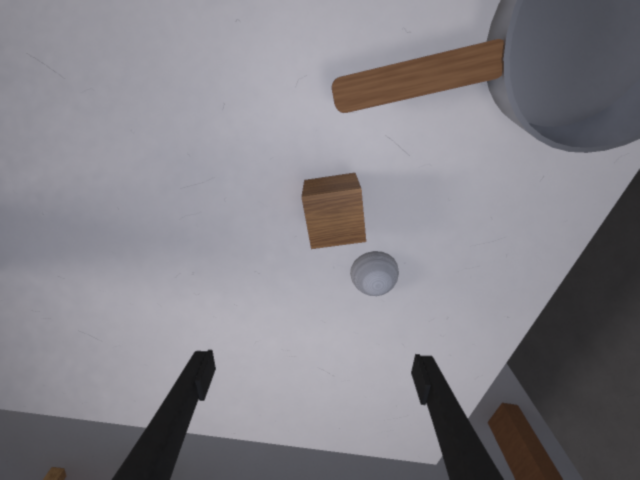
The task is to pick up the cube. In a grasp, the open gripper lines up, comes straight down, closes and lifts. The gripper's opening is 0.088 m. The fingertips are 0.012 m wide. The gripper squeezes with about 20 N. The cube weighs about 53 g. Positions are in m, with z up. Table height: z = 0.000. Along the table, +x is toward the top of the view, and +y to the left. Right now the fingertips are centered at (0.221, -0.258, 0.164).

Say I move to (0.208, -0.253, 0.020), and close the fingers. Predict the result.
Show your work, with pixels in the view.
Open fingertips: (261, 238) and (362, 241)
Their height above the table: 0.020 m
Way in: clear.
The fingers overlap it by 0.024 m from their tips.
They only catch its edge, so the first finger pushes it aside.
Answer: A finger catches its edge, and pushes it aside.

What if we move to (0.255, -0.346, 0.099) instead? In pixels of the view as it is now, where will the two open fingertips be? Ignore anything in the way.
(392, 228) and (544, 231)

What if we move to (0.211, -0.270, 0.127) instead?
(259, 319) and (415, 322)
